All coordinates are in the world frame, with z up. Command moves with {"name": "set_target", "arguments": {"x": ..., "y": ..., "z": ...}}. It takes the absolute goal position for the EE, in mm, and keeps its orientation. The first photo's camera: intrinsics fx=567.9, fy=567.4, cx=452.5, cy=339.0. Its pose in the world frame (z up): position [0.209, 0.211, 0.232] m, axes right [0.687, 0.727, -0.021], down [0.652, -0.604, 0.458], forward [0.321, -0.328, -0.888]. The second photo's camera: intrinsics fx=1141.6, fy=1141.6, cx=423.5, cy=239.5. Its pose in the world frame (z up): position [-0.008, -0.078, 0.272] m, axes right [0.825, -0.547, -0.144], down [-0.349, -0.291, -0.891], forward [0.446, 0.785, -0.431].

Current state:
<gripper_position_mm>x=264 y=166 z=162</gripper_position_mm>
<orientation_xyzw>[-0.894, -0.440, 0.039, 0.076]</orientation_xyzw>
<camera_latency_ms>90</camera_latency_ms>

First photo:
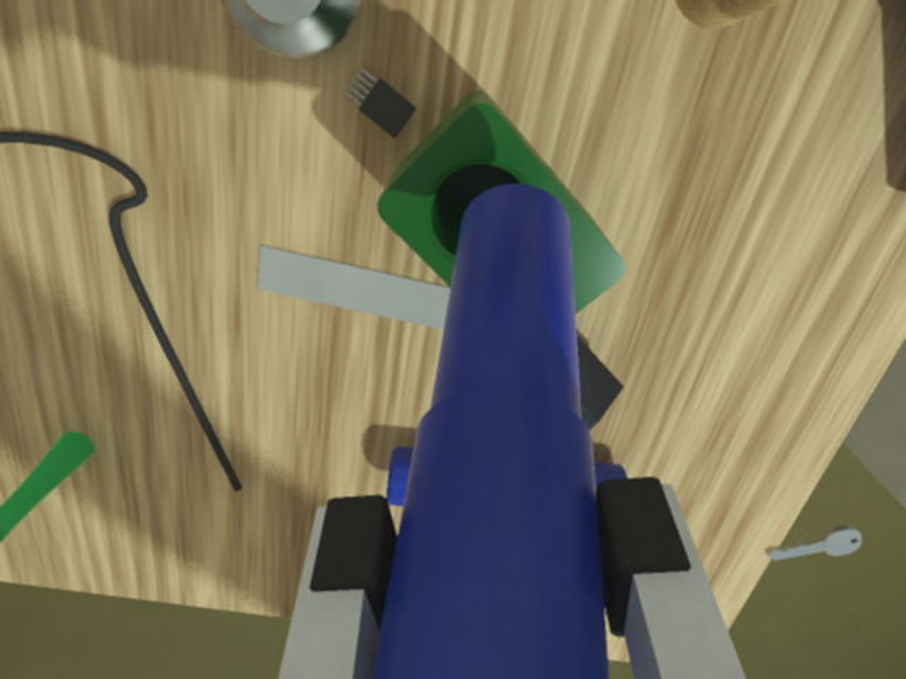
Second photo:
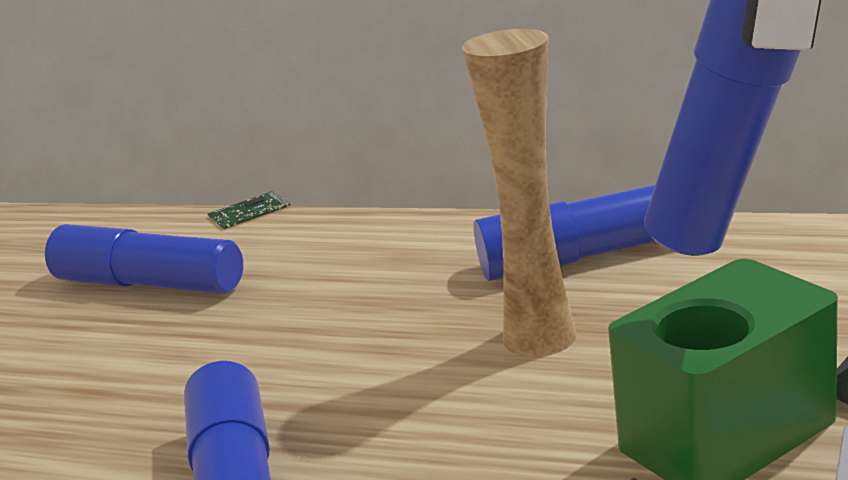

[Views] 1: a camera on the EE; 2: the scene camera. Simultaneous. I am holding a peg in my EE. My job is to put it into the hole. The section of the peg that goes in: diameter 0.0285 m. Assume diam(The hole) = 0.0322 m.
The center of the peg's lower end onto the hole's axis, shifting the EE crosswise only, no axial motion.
{"name": "set_target", "arguments": {"x": 263, "y": 156, "z": 162}}
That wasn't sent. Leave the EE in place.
{"name": "set_target", "arguments": {"x": 264, "y": 166, "z": 162}}
